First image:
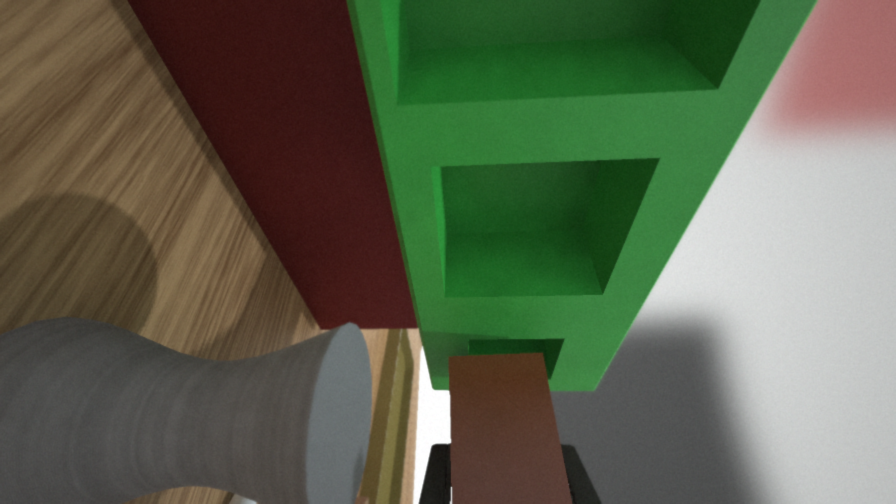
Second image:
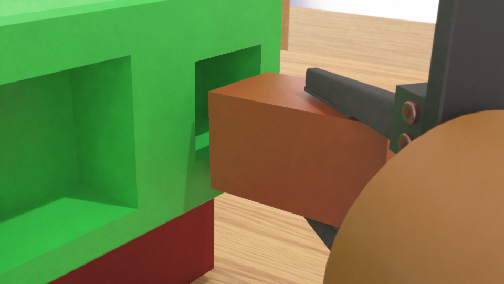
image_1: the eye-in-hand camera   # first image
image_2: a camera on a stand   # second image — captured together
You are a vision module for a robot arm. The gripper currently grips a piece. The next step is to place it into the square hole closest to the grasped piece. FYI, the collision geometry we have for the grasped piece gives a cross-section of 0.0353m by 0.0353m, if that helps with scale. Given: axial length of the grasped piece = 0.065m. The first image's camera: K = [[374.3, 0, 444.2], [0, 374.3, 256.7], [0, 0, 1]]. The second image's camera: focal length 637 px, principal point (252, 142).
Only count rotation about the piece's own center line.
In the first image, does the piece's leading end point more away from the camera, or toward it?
Away
